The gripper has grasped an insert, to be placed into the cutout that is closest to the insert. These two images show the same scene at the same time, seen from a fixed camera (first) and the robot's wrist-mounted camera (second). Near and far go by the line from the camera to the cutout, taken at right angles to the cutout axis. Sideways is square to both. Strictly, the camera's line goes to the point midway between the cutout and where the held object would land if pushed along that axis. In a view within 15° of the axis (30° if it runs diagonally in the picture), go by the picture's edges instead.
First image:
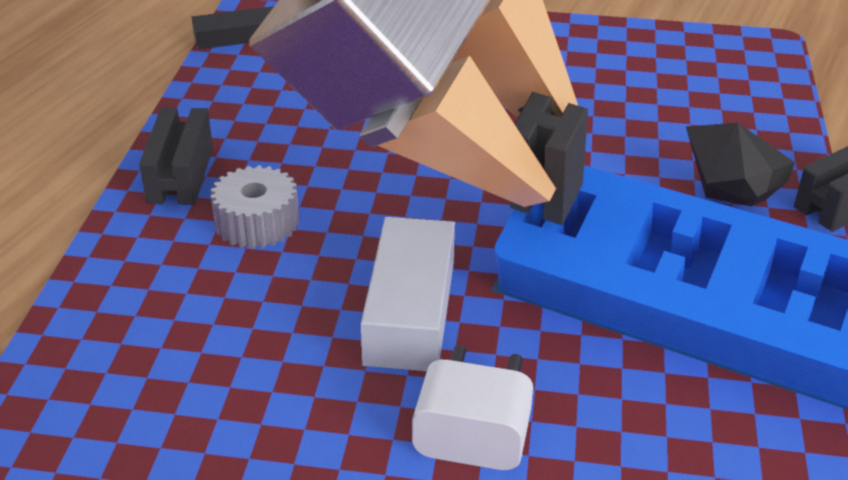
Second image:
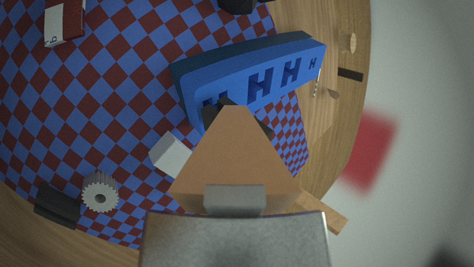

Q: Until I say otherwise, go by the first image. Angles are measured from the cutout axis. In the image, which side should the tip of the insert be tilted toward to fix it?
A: Right

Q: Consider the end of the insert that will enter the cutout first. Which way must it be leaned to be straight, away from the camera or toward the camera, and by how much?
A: Toward the camera, 2°

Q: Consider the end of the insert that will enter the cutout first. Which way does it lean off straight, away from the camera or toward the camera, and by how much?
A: Away from the camera, 2°

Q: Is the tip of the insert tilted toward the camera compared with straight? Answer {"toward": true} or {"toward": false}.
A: {"toward": false}

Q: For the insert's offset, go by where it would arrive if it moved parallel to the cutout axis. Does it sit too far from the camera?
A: Yes.

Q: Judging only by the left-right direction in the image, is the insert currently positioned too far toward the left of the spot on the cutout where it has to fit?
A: Yes

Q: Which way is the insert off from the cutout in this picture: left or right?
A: left
